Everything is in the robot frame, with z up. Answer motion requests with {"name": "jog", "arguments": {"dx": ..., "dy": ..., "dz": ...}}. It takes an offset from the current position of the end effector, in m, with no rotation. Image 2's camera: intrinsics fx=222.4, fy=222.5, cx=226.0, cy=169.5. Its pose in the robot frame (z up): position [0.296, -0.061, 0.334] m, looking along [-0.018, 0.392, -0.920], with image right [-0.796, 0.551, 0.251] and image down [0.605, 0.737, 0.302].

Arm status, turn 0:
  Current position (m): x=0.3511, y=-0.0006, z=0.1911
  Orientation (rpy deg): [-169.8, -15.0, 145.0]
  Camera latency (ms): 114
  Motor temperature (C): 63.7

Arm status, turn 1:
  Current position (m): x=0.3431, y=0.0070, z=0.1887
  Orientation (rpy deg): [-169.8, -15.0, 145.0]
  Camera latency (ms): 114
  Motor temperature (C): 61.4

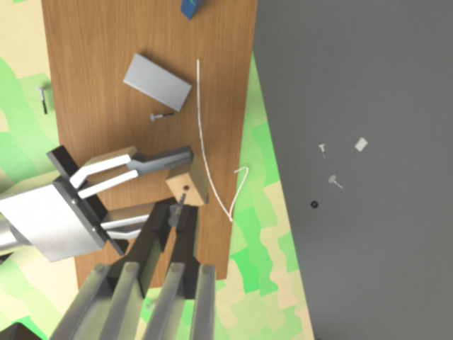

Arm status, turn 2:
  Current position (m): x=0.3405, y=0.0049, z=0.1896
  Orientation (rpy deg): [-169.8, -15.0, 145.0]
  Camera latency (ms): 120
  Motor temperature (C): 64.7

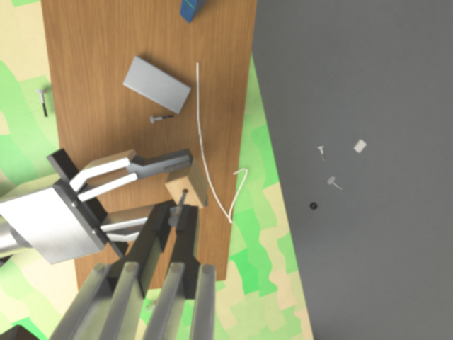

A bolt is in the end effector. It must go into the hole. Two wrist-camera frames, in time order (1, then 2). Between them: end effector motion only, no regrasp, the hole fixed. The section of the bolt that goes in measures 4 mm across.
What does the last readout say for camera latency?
120 ms

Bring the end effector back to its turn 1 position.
{"name": "jog", "arguments": {"dx": 0.0026, "dy": 0.0021, "dz": -0.0009}}
